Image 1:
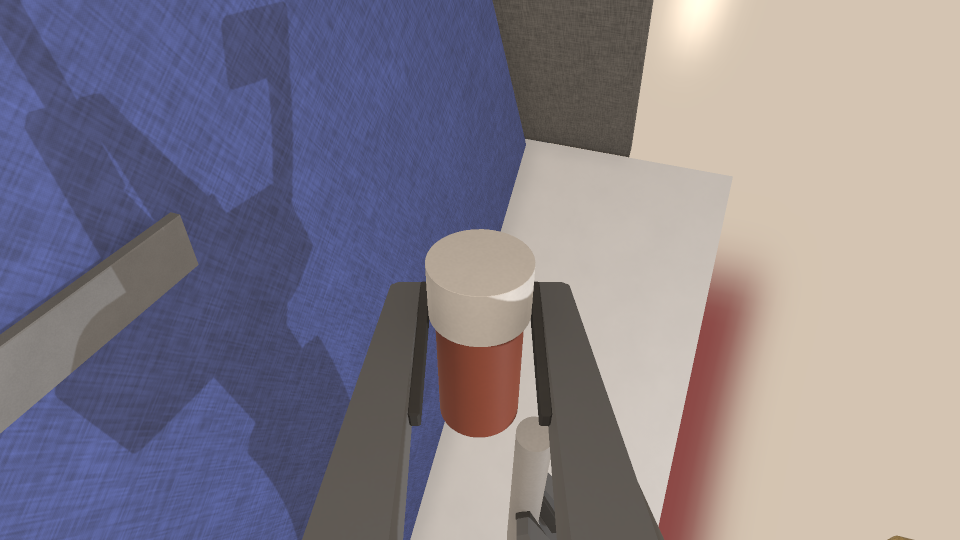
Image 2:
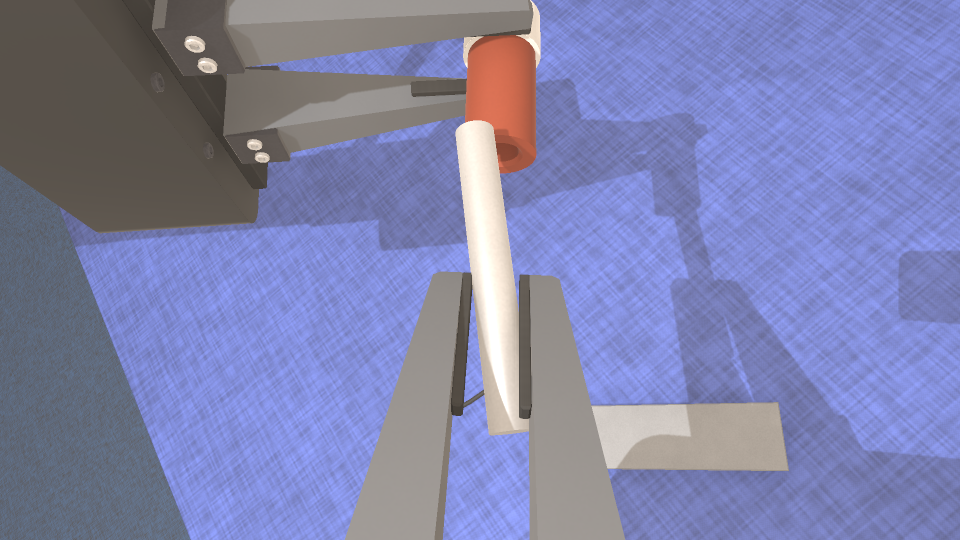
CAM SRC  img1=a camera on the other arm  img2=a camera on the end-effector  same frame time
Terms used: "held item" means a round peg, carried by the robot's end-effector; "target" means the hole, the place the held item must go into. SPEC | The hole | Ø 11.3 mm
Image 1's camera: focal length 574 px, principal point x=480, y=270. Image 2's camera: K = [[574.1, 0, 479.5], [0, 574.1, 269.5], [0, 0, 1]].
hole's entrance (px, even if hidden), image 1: x=479, y=404
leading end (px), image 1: x=535, y=433
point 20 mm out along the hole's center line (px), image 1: x=478, y=446
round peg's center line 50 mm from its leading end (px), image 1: x=525, y=506
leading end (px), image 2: x=474, y=131
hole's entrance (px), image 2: x=499, y=155
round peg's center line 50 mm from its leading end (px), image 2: x=496, y=307
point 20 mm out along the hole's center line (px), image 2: x=498, y=216
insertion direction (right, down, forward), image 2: [0.03, -0.94, 0.34]
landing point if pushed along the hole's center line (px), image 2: x=474, y=124
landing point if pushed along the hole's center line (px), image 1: x=535, y=428
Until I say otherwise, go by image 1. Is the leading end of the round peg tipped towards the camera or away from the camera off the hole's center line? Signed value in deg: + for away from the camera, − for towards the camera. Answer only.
-7.9
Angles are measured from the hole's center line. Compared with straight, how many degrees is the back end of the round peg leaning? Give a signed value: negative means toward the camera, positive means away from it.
+7.9°
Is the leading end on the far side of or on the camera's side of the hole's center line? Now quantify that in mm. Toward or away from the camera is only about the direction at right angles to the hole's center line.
camera's side, 6.7 mm
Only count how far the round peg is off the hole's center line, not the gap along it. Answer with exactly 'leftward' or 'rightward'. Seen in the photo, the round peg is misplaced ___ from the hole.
rightward
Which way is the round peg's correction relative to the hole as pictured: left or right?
Left
